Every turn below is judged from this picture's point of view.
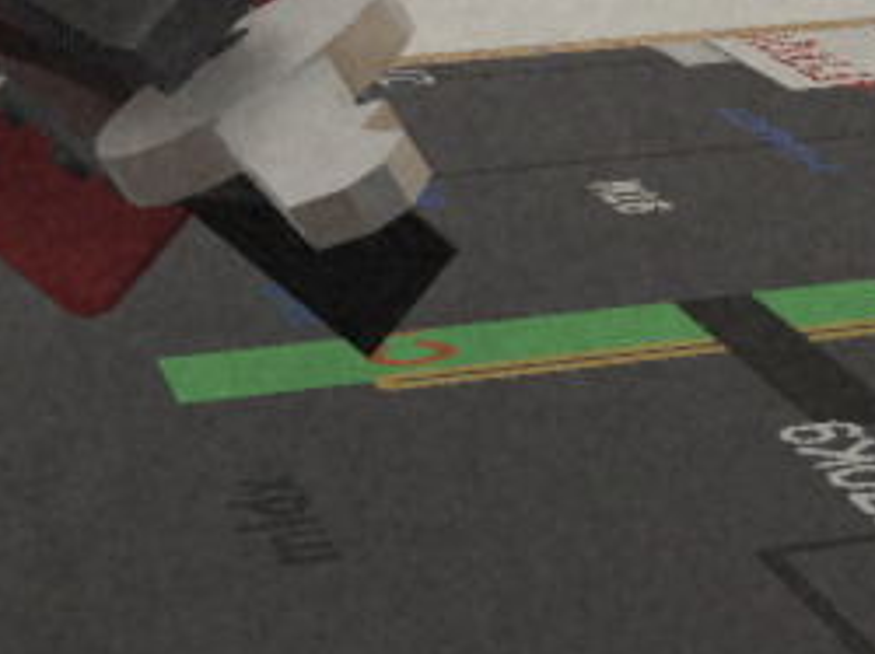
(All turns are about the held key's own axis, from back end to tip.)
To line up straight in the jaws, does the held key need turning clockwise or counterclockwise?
Counterclockwise
